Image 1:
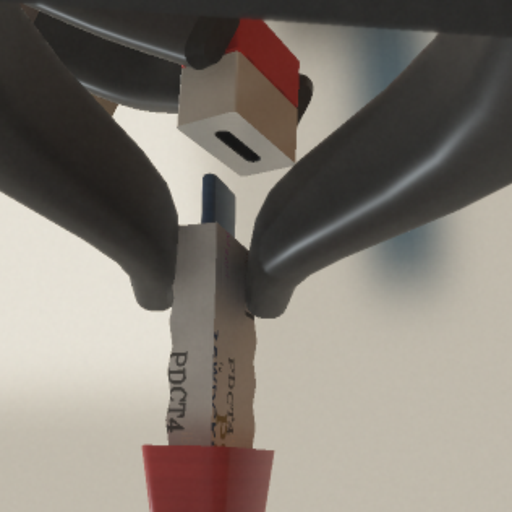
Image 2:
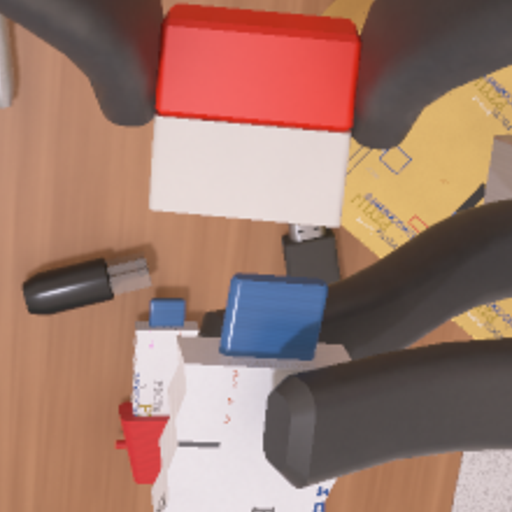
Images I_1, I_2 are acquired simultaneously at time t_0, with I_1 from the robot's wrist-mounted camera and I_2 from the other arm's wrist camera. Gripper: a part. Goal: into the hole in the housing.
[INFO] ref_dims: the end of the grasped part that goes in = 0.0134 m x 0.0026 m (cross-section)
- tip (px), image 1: [219, 185]
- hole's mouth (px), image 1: [238, 146]
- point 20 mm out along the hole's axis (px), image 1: [232, 244]
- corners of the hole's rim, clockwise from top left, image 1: [213, 133], [226, 130], [262, 159], [249, 162]
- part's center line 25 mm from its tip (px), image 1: [216, 318]
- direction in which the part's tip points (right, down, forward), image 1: [0.02, -0.98, 0.17]
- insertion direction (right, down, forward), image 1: [0.06, -0.97, 0.23]
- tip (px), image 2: [280, 279]
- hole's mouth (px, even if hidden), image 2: [245, 201]
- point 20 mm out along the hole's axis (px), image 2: [232, 340]
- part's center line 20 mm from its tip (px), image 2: [256, 412]
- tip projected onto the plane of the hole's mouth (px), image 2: [288, 205]
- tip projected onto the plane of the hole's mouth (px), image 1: [223, 134]
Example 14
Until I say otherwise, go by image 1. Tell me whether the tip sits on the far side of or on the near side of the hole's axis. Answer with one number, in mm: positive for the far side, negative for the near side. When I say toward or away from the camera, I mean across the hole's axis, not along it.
-4.6
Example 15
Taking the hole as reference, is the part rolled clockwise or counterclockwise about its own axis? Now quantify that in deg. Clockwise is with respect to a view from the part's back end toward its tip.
13.4° clockwise
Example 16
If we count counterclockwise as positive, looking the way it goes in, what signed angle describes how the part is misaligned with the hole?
-13.4°
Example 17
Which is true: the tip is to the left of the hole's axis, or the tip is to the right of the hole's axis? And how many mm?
3.1 mm left
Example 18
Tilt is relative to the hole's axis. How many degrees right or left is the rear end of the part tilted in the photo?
2.1° right.
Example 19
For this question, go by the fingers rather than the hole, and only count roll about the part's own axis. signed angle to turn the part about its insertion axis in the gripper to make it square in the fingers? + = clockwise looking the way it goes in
+21.0°
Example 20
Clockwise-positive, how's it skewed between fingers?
-21.0°
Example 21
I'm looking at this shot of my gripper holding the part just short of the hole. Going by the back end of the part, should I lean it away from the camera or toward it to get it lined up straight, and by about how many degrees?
Toward the camera, 3.7°
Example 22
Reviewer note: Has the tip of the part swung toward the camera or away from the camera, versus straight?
The tip has swung 3.7° toward the camera.
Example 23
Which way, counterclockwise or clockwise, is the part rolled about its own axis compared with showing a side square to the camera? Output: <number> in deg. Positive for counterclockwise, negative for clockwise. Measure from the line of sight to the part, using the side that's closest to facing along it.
20.1
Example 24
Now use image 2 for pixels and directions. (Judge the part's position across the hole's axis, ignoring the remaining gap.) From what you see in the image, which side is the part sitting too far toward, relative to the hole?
The right
